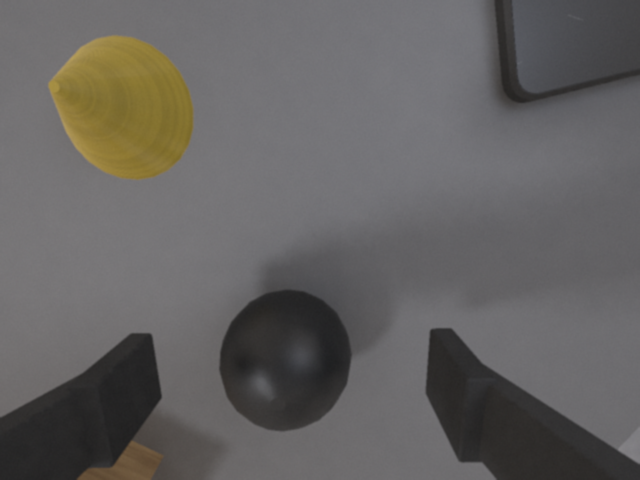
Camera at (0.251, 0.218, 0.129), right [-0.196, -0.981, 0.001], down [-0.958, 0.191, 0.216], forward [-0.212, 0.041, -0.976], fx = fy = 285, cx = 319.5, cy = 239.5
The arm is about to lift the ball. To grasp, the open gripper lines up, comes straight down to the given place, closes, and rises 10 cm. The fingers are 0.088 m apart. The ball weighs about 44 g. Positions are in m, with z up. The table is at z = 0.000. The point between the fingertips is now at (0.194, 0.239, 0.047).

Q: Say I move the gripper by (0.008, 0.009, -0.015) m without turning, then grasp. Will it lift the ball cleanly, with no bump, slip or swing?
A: Yes.
